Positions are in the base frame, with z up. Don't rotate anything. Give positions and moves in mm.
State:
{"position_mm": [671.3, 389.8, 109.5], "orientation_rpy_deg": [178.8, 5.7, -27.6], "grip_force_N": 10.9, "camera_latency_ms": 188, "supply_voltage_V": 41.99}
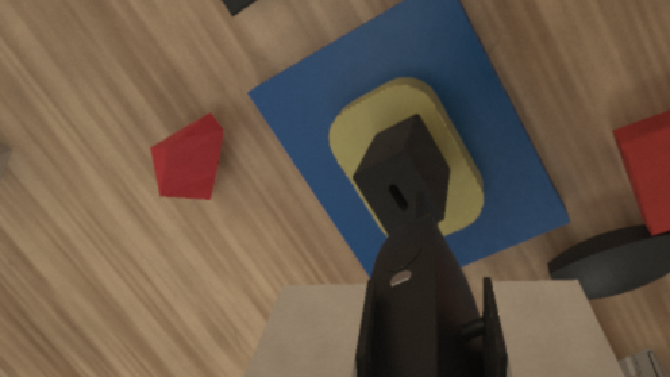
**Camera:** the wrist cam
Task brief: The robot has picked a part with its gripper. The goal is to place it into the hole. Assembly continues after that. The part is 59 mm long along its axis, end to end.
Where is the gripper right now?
[671.3, 389.8, 109.5]

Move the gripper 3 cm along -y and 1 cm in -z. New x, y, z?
[671.3, 359.8, 99.5]

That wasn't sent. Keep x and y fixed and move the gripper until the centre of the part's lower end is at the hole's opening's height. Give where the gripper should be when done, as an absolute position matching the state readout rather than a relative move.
[671.3, 389.8, 94.3]

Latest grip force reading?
10.9 N
